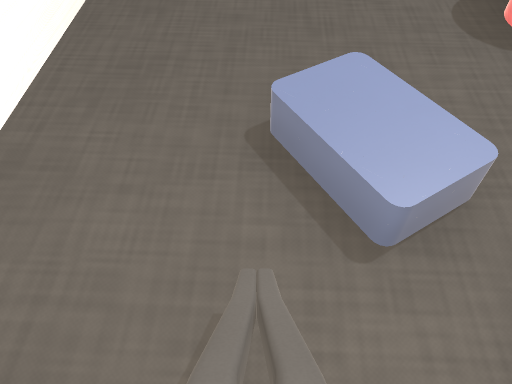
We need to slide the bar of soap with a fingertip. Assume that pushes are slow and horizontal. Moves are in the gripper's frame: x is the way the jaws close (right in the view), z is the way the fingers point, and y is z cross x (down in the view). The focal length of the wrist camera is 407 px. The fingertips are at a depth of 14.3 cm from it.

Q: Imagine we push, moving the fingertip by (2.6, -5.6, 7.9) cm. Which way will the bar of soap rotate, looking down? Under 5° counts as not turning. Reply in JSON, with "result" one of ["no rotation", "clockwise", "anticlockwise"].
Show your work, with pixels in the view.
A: The push goes from (256, 280) to (307, 106).
In the view, it goes mostly up.
The center of mass is at (369, 137). Projected to the push's height, it's at (371, 131).
The push's line passes left of the center of mass.
Pushing up, left of the center of mass, turns it clockwise.
Answer: {"result": "clockwise"}
